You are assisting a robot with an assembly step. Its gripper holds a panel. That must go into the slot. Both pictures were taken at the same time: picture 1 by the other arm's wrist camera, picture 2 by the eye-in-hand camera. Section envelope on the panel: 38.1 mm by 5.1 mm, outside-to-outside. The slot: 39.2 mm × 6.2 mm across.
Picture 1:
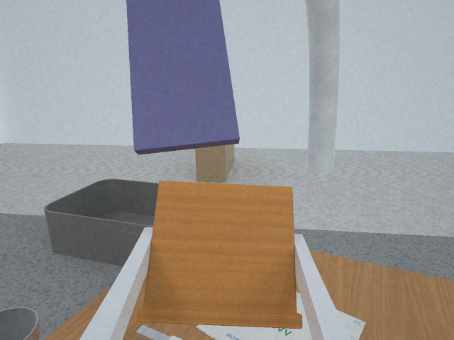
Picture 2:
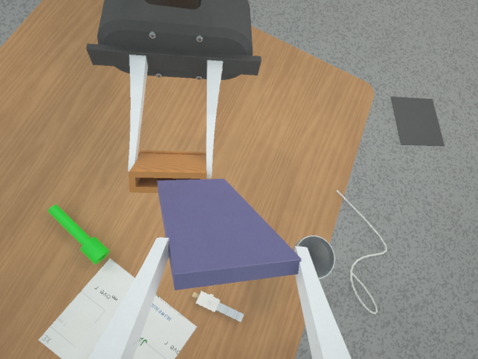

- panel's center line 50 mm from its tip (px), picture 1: [176, 32]
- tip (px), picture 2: [191, 183]

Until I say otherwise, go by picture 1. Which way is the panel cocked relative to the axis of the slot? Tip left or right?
right

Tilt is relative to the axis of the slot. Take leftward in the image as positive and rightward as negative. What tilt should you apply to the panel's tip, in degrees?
10°
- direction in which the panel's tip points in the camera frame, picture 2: [-0.29, -0.25, 0.92]

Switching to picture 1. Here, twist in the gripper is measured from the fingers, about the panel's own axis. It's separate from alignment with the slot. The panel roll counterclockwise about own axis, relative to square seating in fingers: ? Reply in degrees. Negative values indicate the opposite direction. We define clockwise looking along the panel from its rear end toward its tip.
1

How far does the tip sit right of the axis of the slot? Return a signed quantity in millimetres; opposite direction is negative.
-15
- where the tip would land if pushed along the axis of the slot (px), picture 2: [192, 175]
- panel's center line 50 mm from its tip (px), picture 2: [208, 214]
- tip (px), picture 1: [188, 147]
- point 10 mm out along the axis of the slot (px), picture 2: [166, 188]
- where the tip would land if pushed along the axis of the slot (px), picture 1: [184, 183]
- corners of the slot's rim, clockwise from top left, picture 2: [135, 177], [200, 178], [200, 187], [135, 186]
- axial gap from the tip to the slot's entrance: 14 mm
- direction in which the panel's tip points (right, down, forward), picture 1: [0.13, 0.96, -0.25]
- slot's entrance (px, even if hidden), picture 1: [225, 189]

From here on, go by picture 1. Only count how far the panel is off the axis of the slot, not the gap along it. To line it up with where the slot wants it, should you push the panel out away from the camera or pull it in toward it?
Push out

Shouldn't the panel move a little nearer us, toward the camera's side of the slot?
No
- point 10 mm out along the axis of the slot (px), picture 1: [226, 164]
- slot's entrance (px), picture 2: [168, 182]

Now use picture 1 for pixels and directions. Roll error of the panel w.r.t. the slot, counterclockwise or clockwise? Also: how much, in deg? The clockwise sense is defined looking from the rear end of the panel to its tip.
0 degrees

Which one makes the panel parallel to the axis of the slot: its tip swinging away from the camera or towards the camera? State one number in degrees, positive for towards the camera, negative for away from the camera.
5

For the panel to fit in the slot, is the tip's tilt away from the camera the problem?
Yes

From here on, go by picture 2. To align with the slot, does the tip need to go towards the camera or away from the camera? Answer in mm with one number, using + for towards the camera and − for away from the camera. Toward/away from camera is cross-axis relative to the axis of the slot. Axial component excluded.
-7

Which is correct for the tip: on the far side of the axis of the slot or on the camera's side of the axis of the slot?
camera's side

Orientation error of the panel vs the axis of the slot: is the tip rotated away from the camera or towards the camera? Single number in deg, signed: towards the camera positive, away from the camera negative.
-7

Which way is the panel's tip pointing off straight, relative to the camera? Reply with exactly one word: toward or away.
away

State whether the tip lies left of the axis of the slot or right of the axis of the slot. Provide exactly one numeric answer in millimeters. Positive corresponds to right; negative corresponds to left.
14

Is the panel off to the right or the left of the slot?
It's off to the right.
